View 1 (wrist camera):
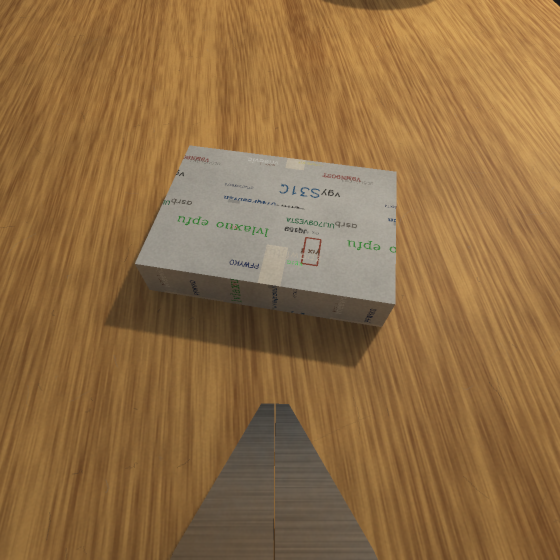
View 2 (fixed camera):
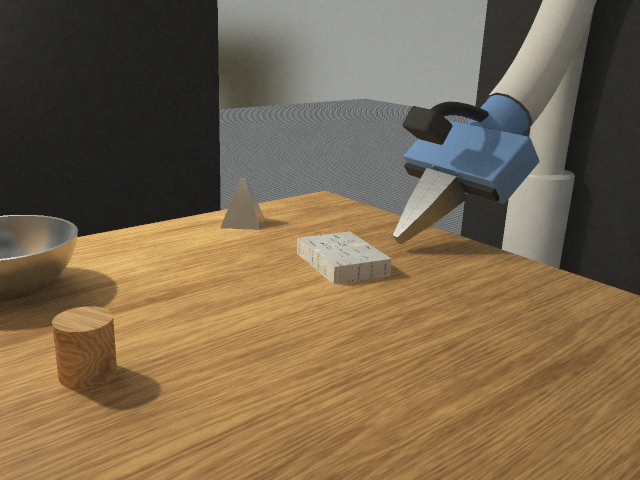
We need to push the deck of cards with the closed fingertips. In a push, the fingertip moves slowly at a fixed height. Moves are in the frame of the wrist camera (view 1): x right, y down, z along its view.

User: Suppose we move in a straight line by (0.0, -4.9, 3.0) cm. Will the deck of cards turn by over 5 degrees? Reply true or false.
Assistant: false

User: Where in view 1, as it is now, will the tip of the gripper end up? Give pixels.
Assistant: (277, 247)

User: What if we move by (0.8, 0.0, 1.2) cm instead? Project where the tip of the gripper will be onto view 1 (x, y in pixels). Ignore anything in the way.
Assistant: (303, 404)

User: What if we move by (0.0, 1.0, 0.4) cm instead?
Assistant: (275, 447)
